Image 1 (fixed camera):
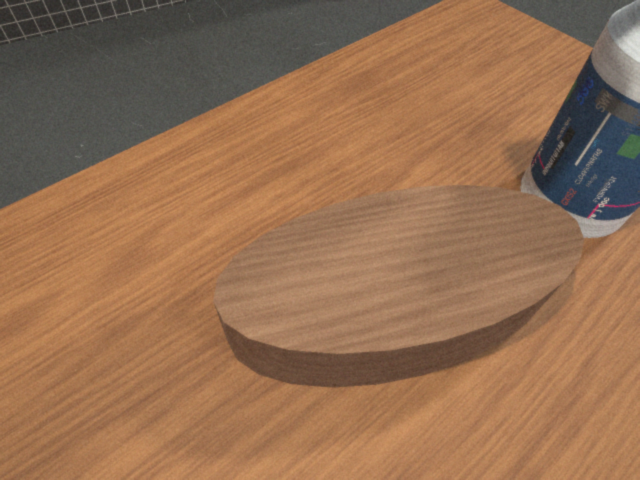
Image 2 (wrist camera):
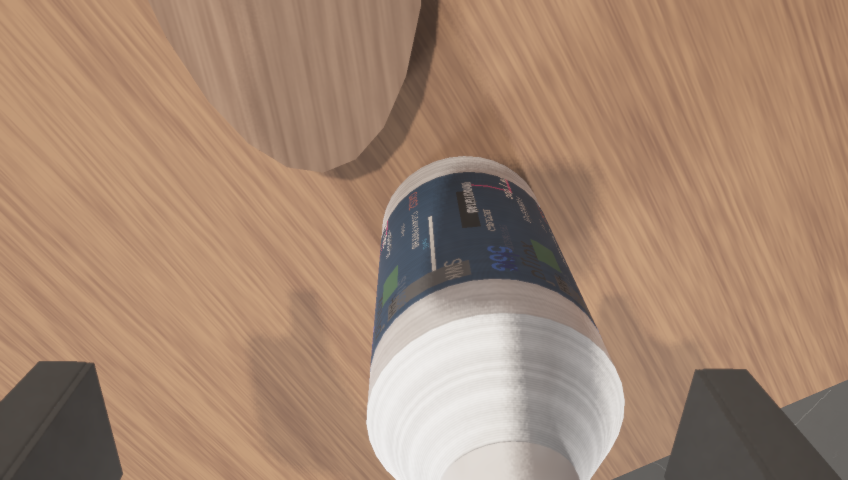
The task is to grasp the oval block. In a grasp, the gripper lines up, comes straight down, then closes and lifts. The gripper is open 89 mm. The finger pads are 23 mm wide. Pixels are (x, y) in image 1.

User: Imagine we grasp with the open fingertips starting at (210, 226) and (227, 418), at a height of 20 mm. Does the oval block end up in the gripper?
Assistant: No
